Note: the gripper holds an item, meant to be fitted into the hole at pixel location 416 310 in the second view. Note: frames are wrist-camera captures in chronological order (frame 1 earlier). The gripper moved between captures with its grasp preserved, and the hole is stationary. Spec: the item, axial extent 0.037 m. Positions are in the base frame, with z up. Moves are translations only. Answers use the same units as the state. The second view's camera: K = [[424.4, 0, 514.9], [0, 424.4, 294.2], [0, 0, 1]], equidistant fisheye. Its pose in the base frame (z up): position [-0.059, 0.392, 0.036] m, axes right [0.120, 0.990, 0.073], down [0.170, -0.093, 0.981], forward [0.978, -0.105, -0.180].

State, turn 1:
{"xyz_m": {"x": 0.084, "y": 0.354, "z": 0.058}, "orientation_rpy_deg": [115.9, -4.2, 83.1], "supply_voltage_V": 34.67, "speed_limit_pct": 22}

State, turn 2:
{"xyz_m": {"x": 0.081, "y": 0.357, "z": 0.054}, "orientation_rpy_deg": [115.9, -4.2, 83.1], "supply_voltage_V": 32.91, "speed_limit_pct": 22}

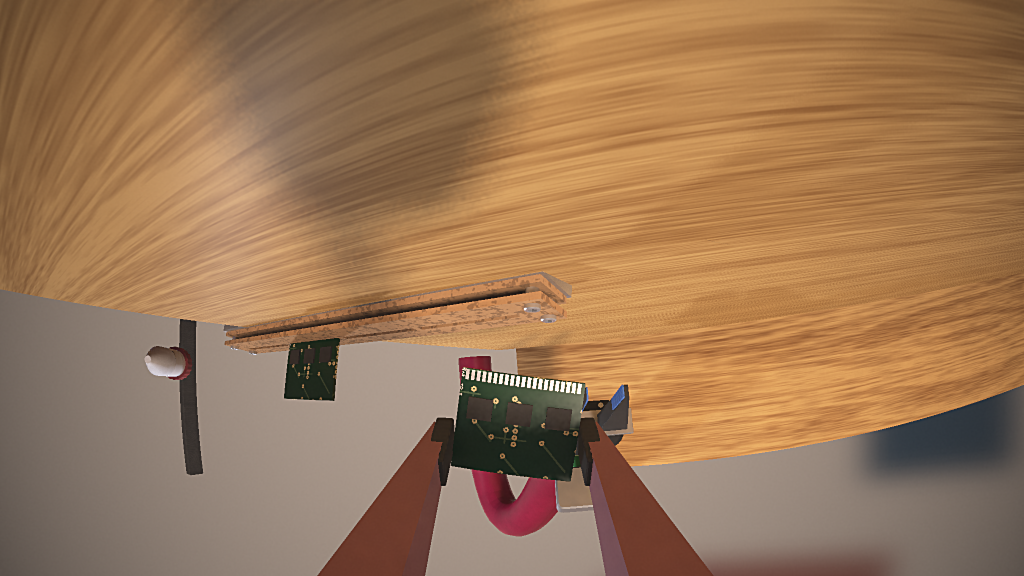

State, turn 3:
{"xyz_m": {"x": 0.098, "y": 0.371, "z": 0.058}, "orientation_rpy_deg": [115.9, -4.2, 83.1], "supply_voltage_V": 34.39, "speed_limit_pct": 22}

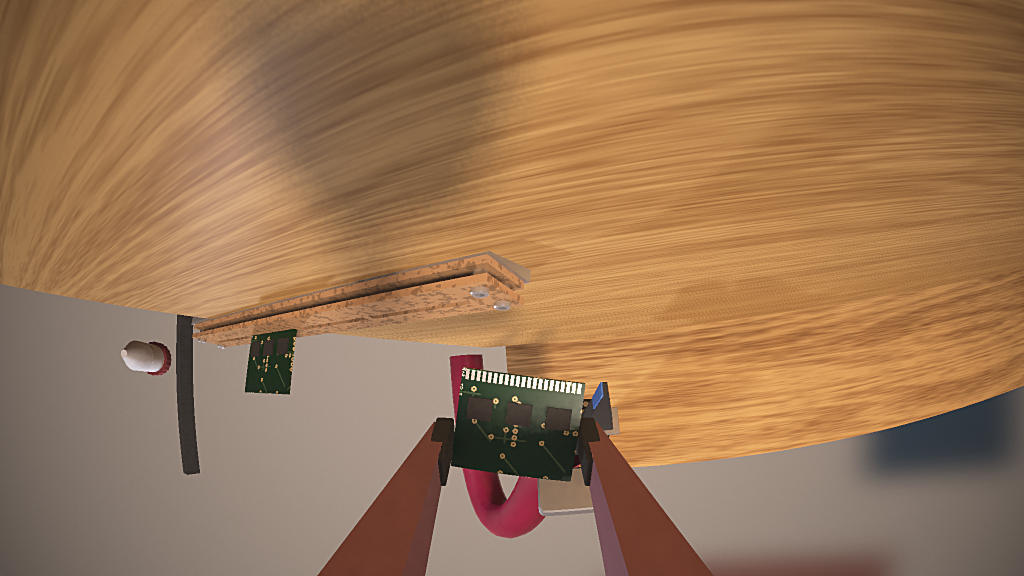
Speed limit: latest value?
22%
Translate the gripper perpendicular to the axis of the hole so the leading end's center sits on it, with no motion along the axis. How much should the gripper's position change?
{"x": -0.009, "y": -0.039, "z": -0.004}
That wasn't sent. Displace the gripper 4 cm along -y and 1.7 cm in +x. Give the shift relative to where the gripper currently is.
{"x": 0.017, "y": -0.040, "z": 0.000}
